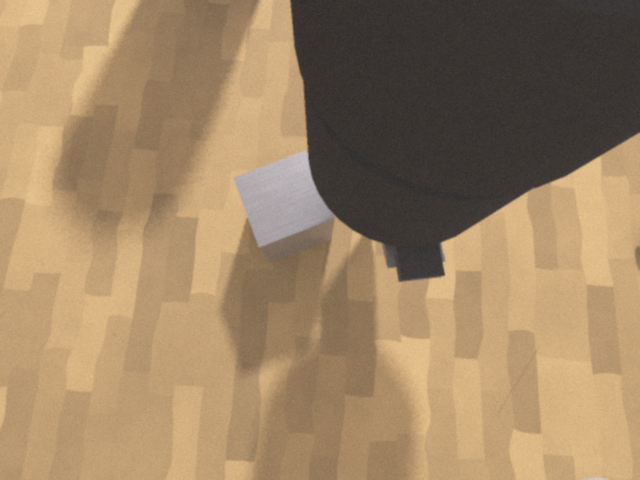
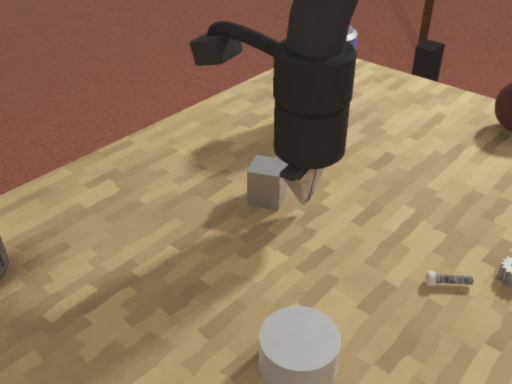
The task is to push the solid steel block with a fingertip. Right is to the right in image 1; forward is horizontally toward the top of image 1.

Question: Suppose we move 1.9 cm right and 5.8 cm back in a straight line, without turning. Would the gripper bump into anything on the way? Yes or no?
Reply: No
